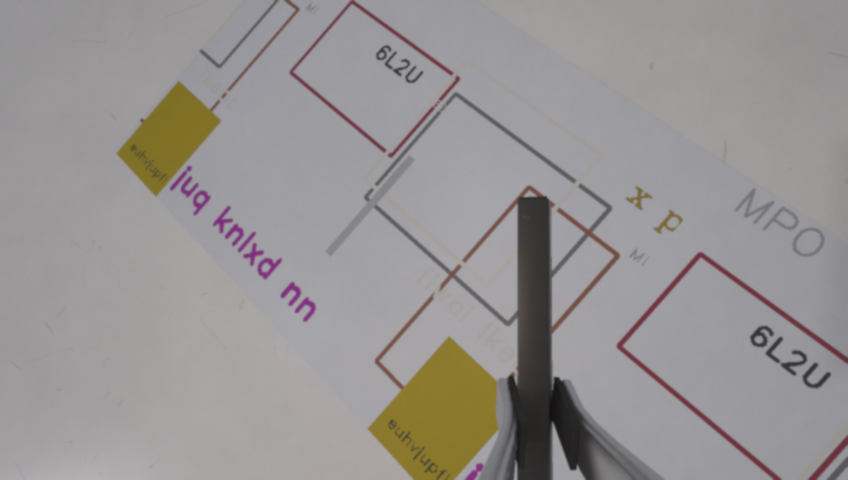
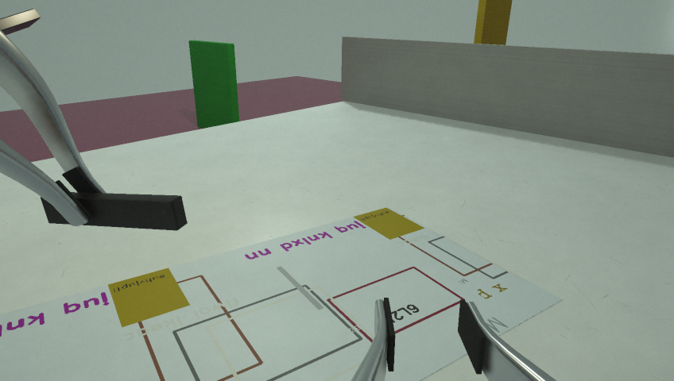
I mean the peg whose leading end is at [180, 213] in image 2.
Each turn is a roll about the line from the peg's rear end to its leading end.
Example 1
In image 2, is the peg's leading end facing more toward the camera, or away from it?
Toward
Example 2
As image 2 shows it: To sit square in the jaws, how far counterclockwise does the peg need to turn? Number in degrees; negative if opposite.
14
